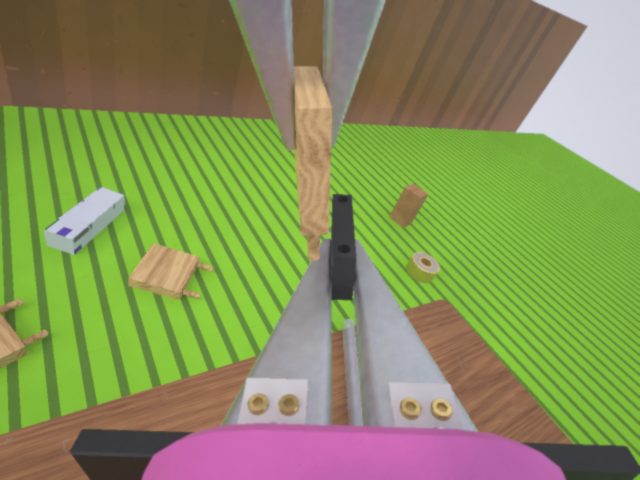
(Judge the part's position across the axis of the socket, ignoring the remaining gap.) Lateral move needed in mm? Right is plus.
12.9 mm
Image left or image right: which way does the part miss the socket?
Image left
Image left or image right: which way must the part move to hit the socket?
Image right
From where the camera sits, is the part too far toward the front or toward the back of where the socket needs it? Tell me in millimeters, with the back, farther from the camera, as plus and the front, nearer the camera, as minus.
-7.8 mm
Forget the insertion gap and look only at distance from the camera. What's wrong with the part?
Too close to the camera.
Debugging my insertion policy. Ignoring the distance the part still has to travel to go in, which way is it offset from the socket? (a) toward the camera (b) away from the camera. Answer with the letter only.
a
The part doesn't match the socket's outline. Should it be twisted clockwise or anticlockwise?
clockwise
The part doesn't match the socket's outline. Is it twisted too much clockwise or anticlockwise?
anticlockwise
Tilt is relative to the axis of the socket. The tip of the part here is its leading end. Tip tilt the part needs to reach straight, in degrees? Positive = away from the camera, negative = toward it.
+3.2°
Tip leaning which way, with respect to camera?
Toward the camera.
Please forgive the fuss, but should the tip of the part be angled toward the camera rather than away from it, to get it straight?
No
